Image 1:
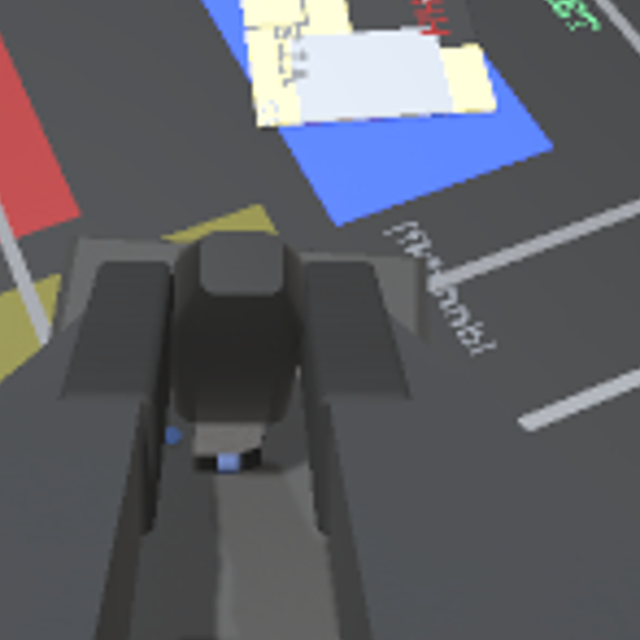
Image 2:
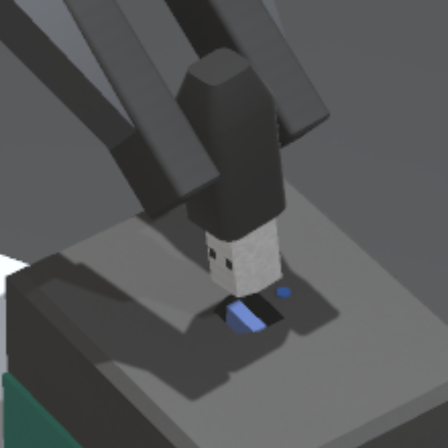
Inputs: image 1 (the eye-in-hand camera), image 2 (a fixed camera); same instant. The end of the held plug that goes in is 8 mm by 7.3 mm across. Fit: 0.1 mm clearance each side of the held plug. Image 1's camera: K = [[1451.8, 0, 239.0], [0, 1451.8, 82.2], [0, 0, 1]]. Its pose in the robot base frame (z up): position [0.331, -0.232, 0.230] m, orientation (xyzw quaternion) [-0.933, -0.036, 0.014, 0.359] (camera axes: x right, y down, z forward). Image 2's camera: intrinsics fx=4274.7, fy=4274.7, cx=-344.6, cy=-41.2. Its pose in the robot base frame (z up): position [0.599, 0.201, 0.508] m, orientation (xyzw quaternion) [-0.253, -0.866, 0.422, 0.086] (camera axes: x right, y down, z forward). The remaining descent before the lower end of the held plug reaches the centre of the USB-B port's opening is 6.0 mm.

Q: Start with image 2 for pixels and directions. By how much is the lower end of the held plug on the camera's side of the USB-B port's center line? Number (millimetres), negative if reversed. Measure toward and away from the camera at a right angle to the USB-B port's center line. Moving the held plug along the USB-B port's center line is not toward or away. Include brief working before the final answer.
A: Image 2: tip at (244, 278), USB-B port at (246, 311)
Image 1: tip at (227, 421), USB-B port at (229, 441)
Let g be the gap along the axis, d the offset away from image 2's camera, and s the offset to the right in image 2
s ≈ -0.5 mm
In image 2 it looks 4.8 mm out along the axis: 0.72 g + 0.69 d = 4.8
In image 1 it looks 2.1 mm out along the axis: 0.47 g - 0.64 d + 0.6 s = 2.1
Solving: g = 6.0 mm, d = 0.7 mm
Answer: -0.7
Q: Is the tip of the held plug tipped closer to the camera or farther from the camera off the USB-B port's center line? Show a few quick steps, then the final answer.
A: If it were straight, the held plug would be seen about 47° from end-on
It's seen about 51° from end-on
Its top leans 51 - 47 = 4° farther from the camera, so its tip points closer to the camera
Answer: Closer
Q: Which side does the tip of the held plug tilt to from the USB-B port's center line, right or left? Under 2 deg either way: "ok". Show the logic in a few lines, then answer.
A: Tip at (244, 278)
30 mm back along its center line: (224, 111)
If it were straight, that would be at (248, 120)
The difference has a component of 25.0 px left
At about 7.3 px/mm, that's 25.0 / 7.3 = 3.4 mm
Its top leans asin(3.4 / 30) = 7° that way, so its tip points right
Answer: Right
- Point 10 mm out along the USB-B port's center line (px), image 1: (228, 396)
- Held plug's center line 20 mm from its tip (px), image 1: (234, 345)
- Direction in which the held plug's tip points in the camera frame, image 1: [-0.04, 0.57, 0.82]
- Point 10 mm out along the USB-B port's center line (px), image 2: (248, 260)
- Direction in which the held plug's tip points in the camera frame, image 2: [0.17, 0.81, 0.56]
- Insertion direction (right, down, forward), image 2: [0.06, 0.77, 0.63]
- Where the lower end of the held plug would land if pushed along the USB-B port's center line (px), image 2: (243, 308)
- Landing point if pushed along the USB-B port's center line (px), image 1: (228, 447)
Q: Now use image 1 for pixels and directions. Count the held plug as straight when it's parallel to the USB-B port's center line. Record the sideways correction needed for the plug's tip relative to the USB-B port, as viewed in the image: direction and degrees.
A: Right, 2°
